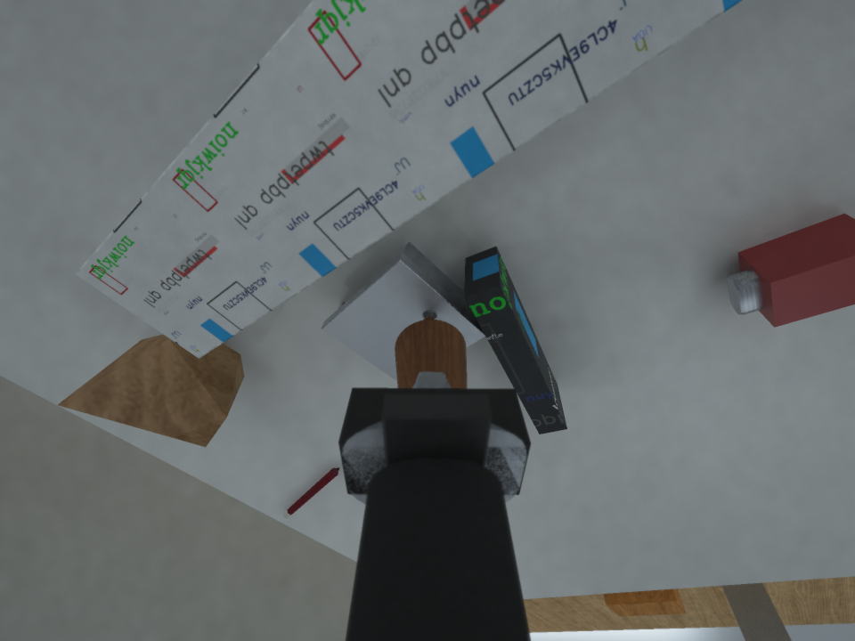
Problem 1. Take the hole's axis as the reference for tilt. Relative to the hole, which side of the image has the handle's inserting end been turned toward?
Left

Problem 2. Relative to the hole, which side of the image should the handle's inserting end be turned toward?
Right

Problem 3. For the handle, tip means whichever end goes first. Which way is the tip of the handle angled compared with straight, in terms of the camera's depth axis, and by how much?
Away from the camera, 10°

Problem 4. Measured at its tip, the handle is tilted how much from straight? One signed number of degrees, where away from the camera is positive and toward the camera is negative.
+10°

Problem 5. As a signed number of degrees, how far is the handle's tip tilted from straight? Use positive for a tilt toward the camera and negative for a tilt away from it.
-10°
